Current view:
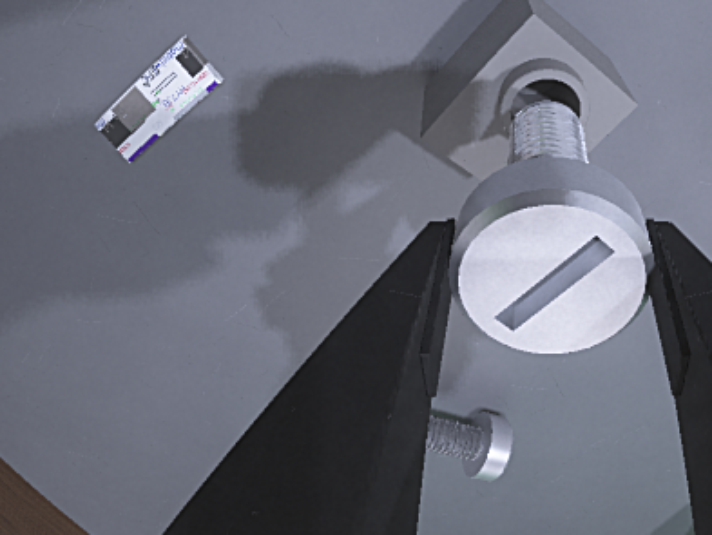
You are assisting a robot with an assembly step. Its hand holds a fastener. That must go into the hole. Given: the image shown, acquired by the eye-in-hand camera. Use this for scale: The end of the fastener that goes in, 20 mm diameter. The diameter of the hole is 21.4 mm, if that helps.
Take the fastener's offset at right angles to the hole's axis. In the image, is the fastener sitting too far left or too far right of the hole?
Left
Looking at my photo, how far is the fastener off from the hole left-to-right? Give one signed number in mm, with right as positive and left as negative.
-1.6 mm
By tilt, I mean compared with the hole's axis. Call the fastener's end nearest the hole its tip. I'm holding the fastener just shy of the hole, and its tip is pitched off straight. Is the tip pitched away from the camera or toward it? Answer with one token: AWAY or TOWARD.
AWAY
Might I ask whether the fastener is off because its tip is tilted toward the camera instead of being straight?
No
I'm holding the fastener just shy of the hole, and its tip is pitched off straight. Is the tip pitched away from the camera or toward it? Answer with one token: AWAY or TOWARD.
AWAY
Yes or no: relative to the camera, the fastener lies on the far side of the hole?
No
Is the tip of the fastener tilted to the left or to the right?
The tip is tilted to the right.
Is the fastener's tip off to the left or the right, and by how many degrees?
The right, 5°
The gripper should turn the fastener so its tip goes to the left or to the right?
So the tip goes to the left.
